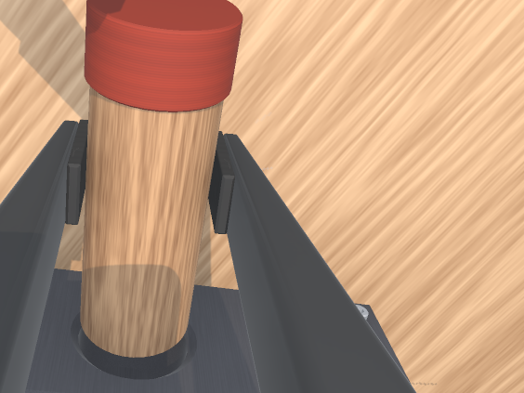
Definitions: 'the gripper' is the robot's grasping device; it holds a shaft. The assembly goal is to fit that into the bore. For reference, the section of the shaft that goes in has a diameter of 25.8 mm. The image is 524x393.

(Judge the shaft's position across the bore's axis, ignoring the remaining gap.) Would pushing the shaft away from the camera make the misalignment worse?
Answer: Yes
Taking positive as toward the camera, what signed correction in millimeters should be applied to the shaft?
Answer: +2.4 mm
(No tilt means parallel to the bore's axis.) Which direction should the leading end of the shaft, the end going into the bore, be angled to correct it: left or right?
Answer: left
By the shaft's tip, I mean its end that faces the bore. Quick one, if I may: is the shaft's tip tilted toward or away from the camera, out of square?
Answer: Away
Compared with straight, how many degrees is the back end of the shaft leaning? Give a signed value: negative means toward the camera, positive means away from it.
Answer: -8°
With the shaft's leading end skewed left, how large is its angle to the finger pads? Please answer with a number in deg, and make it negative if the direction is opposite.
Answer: 0
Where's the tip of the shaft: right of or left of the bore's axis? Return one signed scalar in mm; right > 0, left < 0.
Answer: -0.7
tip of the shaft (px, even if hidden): (134, 322)
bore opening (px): (134, 334)
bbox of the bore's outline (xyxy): [79, 301, 188, 373]
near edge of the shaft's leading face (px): (128, 356)
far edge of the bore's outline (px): (140, 302)
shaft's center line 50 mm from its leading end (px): (152, 141)
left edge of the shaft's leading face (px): (89, 316)
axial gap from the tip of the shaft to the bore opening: 1.7 mm
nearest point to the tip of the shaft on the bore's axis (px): (135, 328)
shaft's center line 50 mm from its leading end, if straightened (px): (169, 130)
